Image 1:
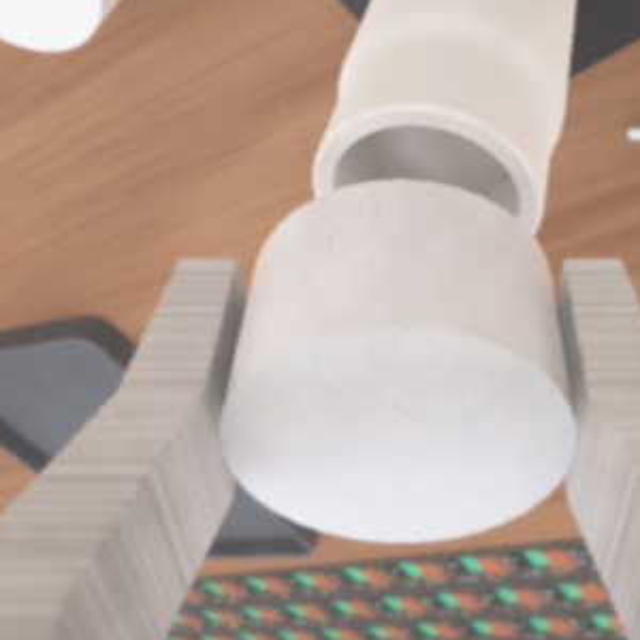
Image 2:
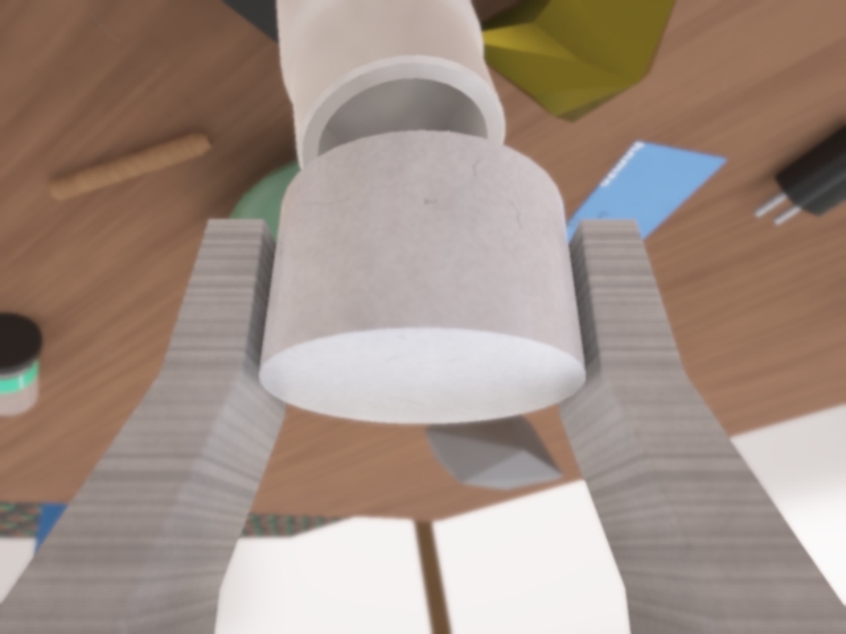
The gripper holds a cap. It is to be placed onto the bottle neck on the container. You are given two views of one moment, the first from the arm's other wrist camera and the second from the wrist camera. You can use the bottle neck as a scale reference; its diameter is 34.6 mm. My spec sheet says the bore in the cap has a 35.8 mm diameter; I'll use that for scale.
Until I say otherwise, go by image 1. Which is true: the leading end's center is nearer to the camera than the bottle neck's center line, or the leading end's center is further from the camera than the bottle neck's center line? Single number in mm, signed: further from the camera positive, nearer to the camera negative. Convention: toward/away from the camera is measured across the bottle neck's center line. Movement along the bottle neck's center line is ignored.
+1.7

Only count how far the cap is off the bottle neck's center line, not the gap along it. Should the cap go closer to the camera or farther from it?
Closer

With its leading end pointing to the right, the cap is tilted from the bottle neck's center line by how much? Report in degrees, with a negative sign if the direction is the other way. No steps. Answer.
-9.0

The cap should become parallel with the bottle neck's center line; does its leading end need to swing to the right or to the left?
right

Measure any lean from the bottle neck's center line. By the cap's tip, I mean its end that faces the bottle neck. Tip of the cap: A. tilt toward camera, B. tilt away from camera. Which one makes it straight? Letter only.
A

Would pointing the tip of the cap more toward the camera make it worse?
No

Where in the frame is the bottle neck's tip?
[425, 200]

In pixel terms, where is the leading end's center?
[403, 297]

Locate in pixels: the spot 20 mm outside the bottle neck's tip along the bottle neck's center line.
[398, 304]

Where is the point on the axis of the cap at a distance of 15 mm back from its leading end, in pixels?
[400, 383]

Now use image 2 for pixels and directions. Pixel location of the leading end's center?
[422, 228]

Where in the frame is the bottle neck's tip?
[404, 154]

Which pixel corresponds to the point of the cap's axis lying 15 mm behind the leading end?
[422, 321]

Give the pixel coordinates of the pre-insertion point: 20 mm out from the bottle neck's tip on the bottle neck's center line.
[426, 249]

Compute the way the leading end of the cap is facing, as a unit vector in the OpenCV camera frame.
[0.00, -0.91, 0.42]

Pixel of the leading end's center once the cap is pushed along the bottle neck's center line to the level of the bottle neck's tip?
[403, 146]

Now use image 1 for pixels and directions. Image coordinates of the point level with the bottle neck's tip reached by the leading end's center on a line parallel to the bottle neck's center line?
[425, 209]

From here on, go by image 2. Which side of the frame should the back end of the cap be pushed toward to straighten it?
Right

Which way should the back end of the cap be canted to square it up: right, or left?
It should be canted right.
